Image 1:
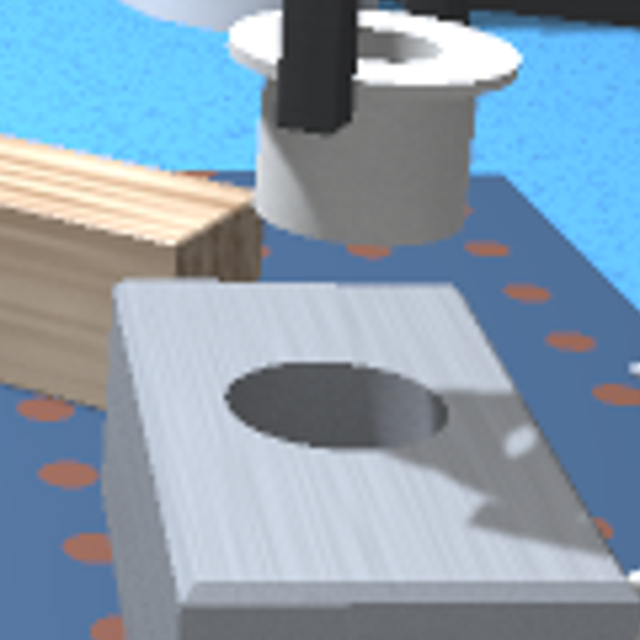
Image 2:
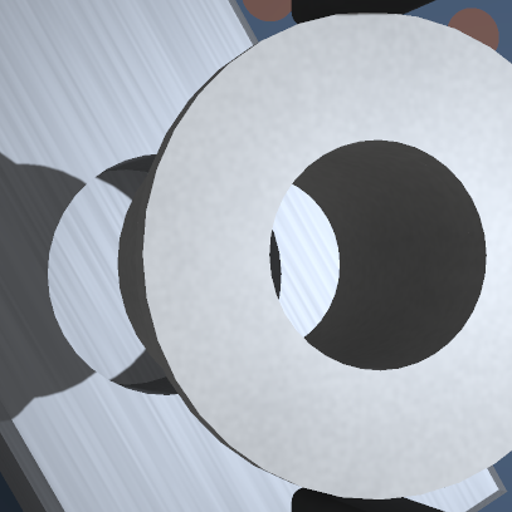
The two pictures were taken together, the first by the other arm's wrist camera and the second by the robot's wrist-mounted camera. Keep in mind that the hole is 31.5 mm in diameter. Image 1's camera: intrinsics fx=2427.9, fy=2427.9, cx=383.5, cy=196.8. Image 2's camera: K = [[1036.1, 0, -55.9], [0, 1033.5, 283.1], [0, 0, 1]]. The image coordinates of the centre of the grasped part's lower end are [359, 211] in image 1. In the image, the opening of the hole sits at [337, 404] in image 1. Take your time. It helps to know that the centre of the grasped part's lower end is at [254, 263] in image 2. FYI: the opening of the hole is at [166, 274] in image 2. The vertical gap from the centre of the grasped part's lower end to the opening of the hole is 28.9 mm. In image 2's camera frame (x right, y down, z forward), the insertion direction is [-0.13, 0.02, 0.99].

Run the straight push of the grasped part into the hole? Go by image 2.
Yes. It's lined up and straight, so slide it straight in.
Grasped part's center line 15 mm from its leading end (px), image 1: [369, 105]
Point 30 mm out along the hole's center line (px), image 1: [355, 201]
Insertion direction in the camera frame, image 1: [-0.09, 0.95, 0.31]
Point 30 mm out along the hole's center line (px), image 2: [266, 266]
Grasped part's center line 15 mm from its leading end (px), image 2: [326, 258]
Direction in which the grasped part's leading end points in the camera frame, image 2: [-0.13, 0.01, 0.99]
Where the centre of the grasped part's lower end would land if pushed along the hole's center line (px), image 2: [160, 271]
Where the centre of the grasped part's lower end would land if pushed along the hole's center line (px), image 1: [341, 406]
